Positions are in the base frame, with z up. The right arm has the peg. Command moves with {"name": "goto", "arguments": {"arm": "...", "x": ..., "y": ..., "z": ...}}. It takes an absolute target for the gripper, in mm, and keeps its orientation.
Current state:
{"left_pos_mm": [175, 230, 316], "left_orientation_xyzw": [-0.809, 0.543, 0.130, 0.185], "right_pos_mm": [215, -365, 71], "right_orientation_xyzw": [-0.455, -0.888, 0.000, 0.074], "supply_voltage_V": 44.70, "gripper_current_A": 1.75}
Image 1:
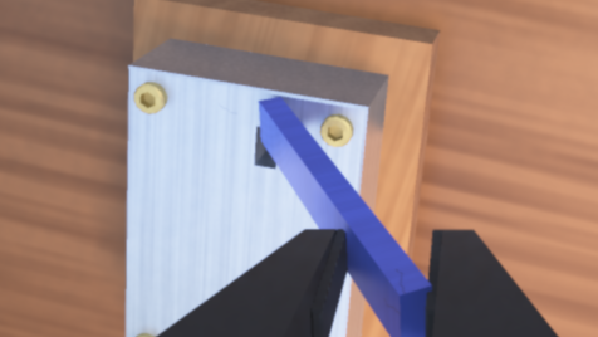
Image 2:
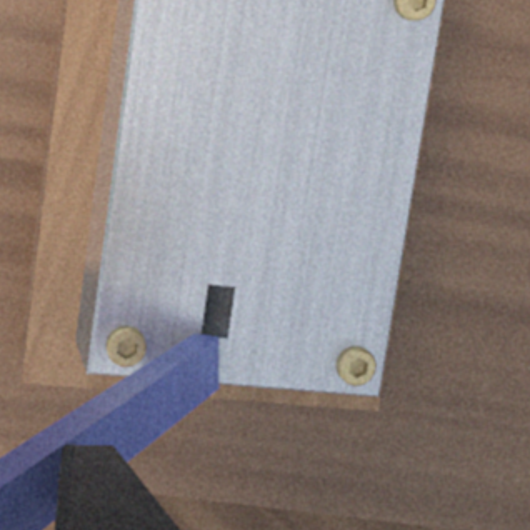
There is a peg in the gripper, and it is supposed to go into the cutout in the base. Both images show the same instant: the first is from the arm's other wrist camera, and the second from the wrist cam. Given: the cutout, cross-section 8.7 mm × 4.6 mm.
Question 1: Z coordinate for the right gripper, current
71 mm

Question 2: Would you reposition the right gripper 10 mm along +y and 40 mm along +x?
{"name": "goto", "arguments": {"arm": "right", "x": 255, "y": -355, "z": 71}}
